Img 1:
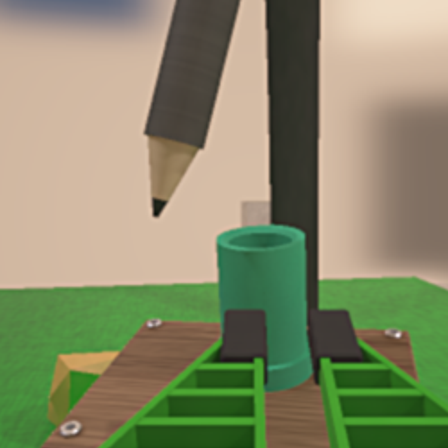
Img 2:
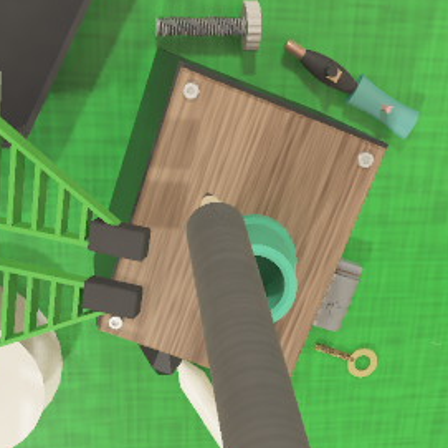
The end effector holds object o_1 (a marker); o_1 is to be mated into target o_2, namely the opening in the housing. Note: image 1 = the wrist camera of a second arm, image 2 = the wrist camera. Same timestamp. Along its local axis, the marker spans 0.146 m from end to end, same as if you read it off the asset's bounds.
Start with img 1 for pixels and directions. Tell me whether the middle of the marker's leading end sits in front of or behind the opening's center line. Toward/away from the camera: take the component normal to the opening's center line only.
In front
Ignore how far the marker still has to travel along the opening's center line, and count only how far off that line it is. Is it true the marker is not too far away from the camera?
Yes
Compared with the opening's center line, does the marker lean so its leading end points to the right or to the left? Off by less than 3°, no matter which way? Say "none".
Left
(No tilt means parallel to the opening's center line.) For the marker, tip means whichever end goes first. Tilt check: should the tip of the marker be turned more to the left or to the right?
right
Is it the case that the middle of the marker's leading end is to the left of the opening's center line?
Yes
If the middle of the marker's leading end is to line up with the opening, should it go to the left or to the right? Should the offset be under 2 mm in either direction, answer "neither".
Right
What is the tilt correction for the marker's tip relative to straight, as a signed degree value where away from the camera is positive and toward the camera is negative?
+10.2°
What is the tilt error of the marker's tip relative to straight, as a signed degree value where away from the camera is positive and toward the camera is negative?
-10.2°
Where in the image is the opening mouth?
(260, 236)
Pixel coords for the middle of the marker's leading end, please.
(155, 217)
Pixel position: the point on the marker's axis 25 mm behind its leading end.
(179, 120)
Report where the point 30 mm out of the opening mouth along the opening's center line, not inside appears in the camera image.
(256, 132)
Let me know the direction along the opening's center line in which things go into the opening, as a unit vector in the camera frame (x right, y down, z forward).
[0.04, 0.97, 0.25]
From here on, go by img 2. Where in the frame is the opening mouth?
(254, 286)
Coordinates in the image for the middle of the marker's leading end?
(207, 195)
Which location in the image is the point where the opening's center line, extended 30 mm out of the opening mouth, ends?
(256, 315)
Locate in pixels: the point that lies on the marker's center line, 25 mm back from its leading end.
(218, 240)
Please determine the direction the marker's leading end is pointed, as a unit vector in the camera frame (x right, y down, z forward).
[-0.14, -0.64, 0.75]
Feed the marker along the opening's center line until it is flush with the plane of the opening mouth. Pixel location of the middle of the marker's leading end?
(209, 189)
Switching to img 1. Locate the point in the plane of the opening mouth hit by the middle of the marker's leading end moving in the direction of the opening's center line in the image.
(159, 261)
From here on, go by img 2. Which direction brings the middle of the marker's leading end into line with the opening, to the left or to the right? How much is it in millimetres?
13.3 mm right
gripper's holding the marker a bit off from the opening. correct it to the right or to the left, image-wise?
to the right
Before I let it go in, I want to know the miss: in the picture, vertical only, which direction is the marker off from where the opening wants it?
Up
